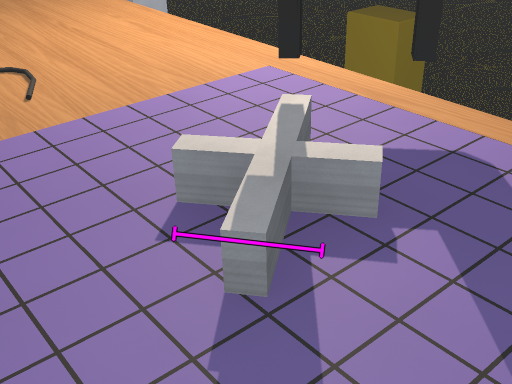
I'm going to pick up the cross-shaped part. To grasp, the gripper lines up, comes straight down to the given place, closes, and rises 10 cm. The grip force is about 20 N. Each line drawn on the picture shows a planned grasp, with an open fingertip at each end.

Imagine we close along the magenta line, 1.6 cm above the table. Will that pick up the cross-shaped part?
Yes
